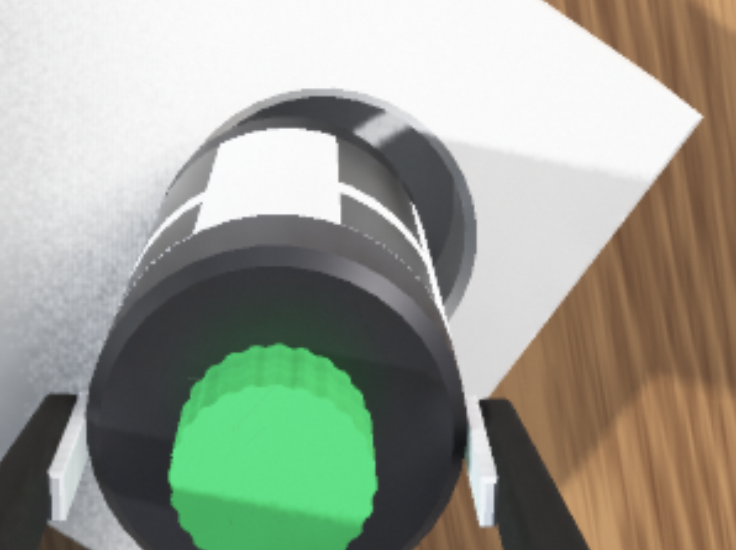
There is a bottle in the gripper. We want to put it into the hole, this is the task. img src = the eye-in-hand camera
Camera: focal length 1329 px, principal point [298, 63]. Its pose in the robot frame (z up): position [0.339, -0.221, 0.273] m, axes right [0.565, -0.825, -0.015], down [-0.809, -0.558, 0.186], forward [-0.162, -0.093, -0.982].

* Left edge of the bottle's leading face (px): [167, 239]
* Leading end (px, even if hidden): [288, 243]

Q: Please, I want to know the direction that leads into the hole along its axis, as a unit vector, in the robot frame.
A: [0.00, 0.00, -1.00]
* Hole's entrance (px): [322, 238]
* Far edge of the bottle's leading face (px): [285, 358]

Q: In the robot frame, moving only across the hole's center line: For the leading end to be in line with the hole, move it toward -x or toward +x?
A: +x

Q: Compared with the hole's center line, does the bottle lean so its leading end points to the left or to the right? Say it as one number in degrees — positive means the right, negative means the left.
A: 0.0
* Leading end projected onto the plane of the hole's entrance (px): [289, 237]
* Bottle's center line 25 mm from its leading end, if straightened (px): [285, 292]
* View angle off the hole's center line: 18.3°

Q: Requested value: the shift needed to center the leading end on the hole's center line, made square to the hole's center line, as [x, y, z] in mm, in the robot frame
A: [3.4, -5.2, 0.0]
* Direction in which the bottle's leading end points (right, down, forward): [0.01, -0.18, 0.98]

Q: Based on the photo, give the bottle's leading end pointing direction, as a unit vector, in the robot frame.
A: [-0.01, 0.00, -1.00]
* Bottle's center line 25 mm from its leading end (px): [285, 290]
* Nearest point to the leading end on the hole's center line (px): [322, 244]
